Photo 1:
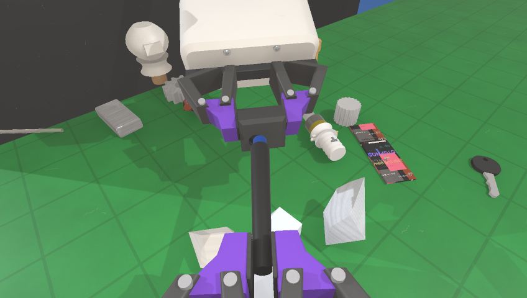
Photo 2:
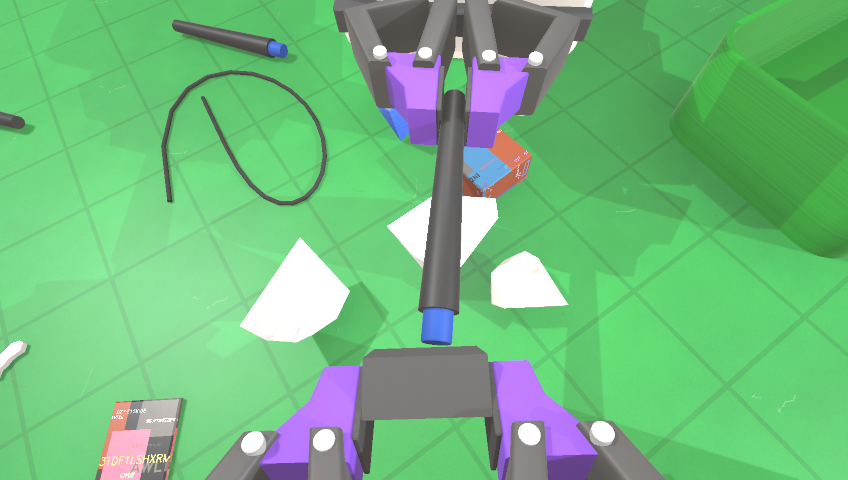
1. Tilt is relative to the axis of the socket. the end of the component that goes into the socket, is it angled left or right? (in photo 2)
left

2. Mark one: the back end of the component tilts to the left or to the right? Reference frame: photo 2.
right

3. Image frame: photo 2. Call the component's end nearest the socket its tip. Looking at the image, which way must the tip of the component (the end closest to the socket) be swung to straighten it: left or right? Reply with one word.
right

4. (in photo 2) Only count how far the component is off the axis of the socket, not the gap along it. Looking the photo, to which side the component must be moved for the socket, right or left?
Right

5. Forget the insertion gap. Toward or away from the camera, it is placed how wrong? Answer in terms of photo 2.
Too much toward the camera

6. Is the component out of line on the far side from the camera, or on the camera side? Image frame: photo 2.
On the camera side, 1.9 mm.
